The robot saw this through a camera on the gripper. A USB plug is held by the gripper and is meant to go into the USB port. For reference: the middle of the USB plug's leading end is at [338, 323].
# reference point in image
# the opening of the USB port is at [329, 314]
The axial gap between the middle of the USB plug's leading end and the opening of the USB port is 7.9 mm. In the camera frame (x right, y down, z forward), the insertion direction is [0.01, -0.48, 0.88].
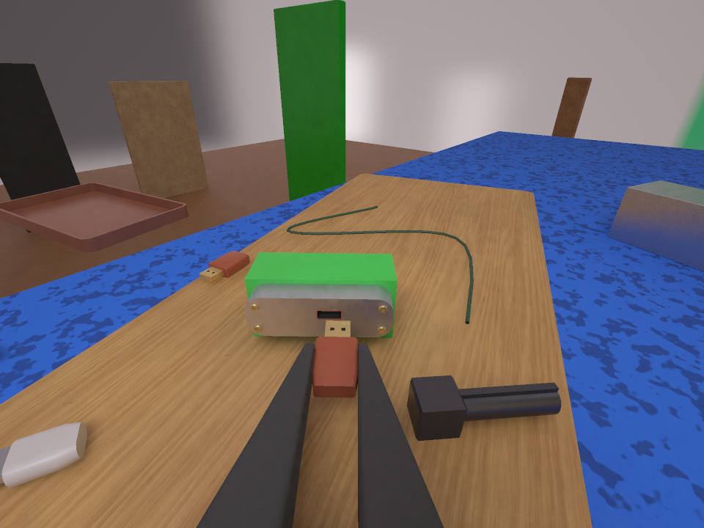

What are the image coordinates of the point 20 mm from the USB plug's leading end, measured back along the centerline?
[336, 356]
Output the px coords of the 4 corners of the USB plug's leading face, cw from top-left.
[325, 320], [350, 320], [350, 327], [326, 326]
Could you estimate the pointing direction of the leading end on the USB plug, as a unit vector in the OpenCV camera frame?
[0.01, -0.59, 0.80]
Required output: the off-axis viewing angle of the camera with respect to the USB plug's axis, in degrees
46
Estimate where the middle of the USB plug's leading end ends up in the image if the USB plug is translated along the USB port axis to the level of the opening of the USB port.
[339, 313]
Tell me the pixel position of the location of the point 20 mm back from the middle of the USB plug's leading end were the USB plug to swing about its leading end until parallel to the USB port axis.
[336, 352]
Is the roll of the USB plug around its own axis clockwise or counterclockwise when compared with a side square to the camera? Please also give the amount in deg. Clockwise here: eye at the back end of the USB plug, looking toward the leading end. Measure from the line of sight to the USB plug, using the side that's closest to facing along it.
3 degrees counterclockwise
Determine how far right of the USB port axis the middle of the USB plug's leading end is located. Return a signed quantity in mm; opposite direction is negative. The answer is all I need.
5
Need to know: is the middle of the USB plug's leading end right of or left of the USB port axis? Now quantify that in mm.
5 mm right
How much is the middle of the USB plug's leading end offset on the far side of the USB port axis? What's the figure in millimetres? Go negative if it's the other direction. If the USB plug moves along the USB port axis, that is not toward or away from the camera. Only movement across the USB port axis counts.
-1
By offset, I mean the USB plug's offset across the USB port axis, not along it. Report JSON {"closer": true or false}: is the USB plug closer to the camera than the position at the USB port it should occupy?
{"closer": true}
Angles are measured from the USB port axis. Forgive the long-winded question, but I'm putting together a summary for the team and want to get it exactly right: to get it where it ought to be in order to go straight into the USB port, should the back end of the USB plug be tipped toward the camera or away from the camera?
Toward
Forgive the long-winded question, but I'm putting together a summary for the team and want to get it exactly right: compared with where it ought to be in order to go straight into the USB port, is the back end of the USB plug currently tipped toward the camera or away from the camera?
Away
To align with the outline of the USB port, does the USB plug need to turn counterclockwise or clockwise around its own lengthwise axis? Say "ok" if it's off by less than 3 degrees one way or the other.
ok
